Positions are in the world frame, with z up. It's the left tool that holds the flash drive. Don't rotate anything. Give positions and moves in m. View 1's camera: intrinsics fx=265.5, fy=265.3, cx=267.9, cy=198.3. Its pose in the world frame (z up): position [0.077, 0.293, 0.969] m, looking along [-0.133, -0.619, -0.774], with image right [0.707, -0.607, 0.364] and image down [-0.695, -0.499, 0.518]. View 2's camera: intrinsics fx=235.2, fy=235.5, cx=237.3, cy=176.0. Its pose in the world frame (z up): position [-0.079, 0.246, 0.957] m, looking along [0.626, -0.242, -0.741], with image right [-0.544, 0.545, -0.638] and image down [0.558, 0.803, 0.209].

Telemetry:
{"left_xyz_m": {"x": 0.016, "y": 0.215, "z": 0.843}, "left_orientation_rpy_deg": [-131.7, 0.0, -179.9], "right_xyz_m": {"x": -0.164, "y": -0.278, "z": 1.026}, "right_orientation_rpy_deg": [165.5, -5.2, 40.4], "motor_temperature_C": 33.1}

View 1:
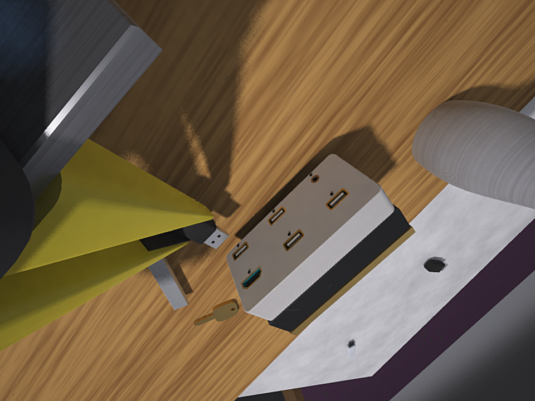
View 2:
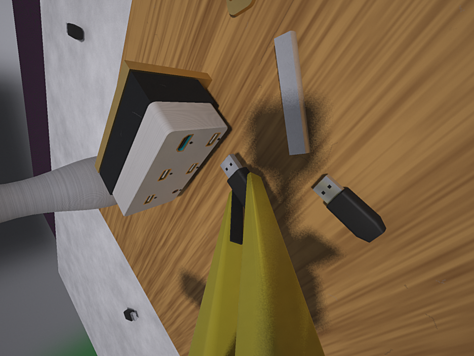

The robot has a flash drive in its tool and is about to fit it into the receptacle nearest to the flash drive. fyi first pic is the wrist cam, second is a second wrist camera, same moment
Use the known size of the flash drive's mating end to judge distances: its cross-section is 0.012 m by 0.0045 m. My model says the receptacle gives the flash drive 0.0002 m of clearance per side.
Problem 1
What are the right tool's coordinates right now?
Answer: {"x": -0.164, "y": -0.278, "z": 1.026}
